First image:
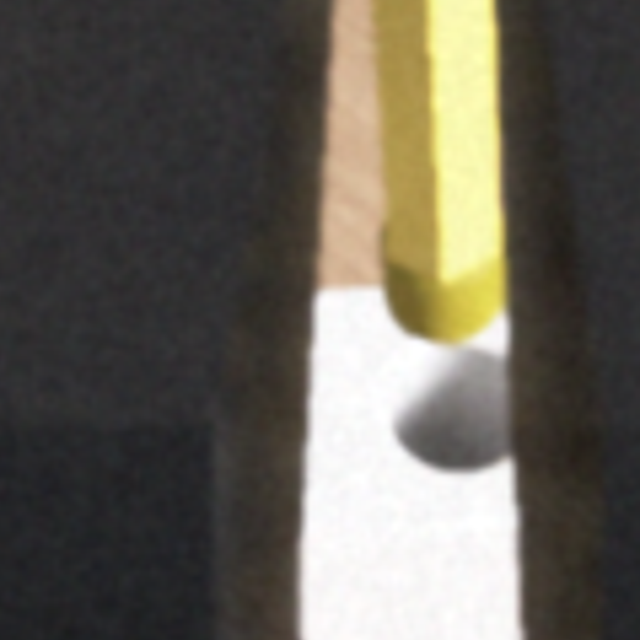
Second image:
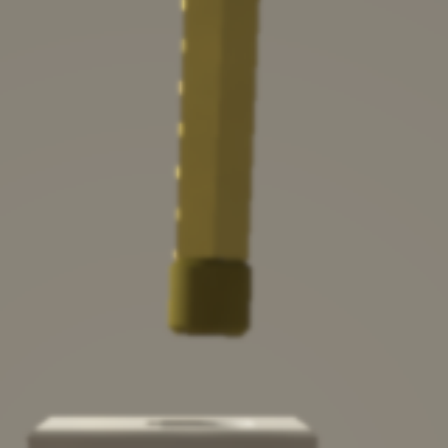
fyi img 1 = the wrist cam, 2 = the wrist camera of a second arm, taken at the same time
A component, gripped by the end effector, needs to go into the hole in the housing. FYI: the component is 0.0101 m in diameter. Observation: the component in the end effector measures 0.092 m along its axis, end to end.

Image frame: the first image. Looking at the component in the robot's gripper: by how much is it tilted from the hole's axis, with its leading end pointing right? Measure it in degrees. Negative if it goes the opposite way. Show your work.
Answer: Leading end at (443, 302)
30 mm back along its center line: (431, 53)
If it were straight, that would be at (445, 56)
The difference has a component of 13.5 px left
At about 13.13 px/mm, that's 13.5 / 13.13 = 1.0 mm
Its back end leans asin(1.0 / 30) = 2° that way, so its leading end points right
Answer: 2
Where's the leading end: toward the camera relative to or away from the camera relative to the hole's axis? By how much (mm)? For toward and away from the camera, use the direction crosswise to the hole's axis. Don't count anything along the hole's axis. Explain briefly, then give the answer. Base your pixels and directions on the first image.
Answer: The first image: leading end at (443, 302), hole at (457, 402)
The second image: leading end at (208, 335), hole at (199, 423)
Let g be the gap along the axis, d the offset away from the first image's camera, and s the offset to the right in the first image
s ≈ -1.2 mm
In the first image it looks 7.8 mm out along the axis: 0.56 g + 0.83 d = 7.8
In the second image it looks 10.7 mm out along the axis: 1.0 g - 0.07 d = 10.7
Solving: g = 10.8 mm, d = 2.1 mm
Answer: Away, 2.1 mm
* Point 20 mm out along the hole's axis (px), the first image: (459, 252)
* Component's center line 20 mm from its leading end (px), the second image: (214, 167)
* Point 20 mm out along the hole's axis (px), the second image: (199, 261)
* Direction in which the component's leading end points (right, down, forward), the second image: [-0.03, 0.99, 0.16]
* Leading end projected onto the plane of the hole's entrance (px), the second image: (208, 424)
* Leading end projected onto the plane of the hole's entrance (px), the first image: (443, 382)
